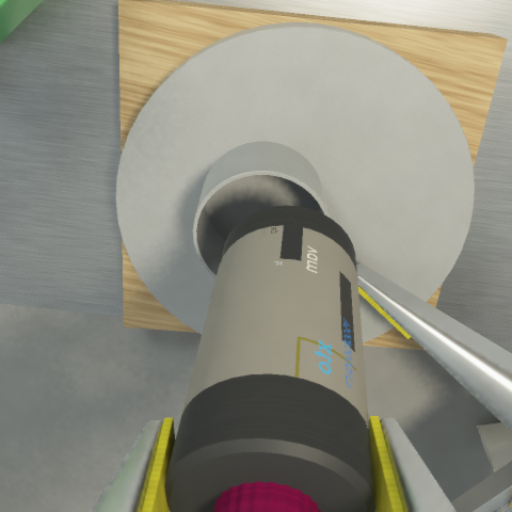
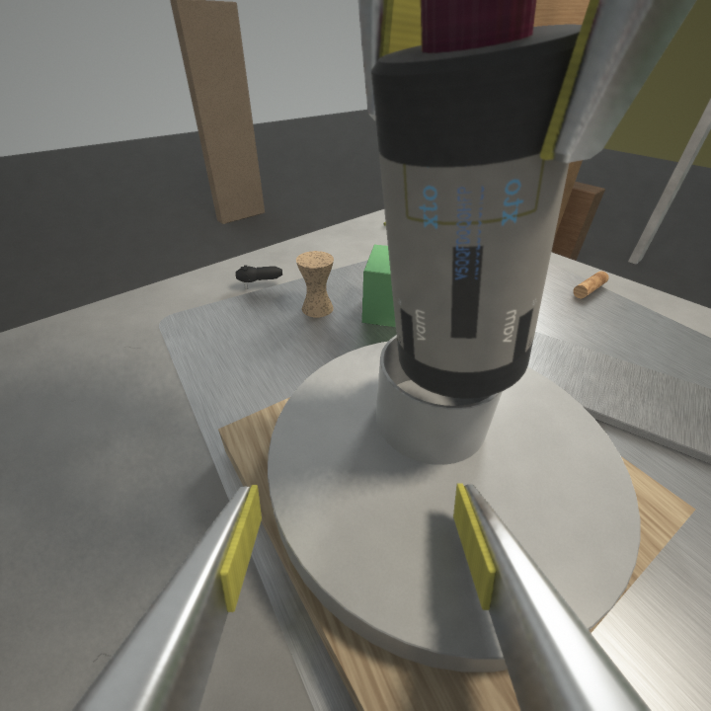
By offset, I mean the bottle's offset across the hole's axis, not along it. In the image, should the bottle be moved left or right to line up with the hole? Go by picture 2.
Left
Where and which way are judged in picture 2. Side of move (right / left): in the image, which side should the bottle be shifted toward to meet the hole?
Left
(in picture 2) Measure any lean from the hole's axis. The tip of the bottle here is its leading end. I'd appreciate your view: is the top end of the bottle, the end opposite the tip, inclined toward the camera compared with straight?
Yes
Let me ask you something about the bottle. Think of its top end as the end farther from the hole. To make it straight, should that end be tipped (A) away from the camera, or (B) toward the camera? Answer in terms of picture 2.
A
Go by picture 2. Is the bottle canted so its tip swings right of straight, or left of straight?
Right
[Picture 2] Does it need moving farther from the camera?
Yes.
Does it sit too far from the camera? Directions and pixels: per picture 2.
No.
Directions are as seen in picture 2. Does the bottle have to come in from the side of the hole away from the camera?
No
